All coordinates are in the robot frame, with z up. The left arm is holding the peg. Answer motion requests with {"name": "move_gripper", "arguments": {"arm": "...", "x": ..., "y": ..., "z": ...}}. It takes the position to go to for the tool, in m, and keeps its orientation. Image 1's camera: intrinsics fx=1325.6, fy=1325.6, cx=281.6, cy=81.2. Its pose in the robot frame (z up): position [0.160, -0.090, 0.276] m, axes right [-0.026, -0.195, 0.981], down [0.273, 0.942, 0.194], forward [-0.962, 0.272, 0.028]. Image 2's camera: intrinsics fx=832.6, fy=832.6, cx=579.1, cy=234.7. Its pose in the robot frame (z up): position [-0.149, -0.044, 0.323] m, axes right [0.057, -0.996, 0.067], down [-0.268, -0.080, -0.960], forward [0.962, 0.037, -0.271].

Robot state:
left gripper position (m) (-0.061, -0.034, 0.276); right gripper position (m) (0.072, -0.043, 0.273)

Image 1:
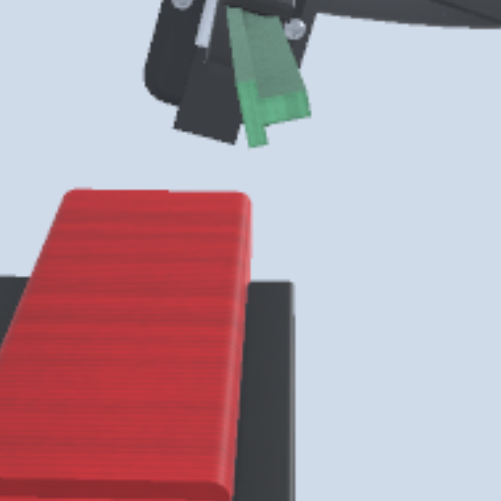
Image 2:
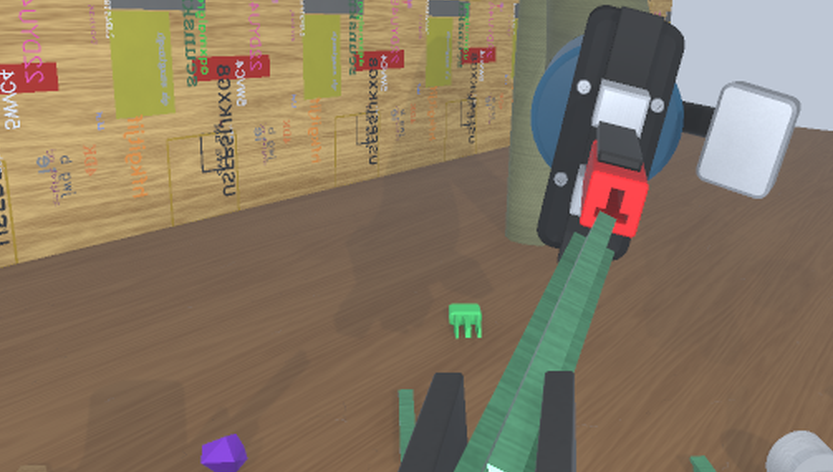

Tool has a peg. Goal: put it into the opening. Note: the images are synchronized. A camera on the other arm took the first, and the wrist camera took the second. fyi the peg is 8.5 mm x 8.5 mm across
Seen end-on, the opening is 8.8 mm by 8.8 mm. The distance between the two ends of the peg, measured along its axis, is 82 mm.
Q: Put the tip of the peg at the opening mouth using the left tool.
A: {"name": "move_gripper", "arguments": {"arm": "left", "x": -0.002, "y": -0.036, "z": 0.268}}
